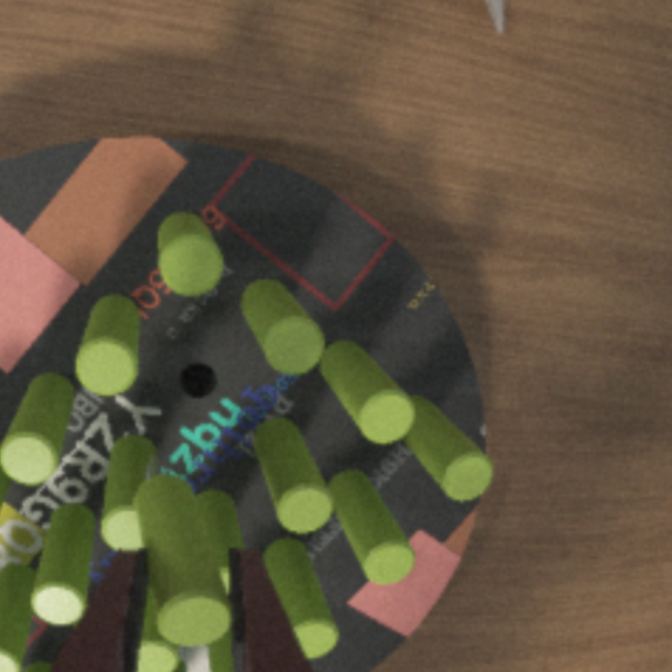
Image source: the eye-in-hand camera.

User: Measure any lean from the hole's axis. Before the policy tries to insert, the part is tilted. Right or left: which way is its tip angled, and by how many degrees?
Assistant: Left, 6 degrees
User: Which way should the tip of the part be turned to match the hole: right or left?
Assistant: Right
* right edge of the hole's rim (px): (217, 378)
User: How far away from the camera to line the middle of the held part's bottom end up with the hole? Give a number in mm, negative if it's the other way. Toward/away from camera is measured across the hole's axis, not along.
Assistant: -10
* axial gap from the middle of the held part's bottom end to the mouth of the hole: 29 mm
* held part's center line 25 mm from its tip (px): (166, 509)
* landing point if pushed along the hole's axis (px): (153, 417)
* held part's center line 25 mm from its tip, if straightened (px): (154, 505)
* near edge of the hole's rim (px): (196, 362)
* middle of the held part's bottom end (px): (154, 458)
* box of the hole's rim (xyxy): [178, 362, 217, 398]
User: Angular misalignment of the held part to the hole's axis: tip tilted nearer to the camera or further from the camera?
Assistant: nearer
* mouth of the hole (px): (198, 380)
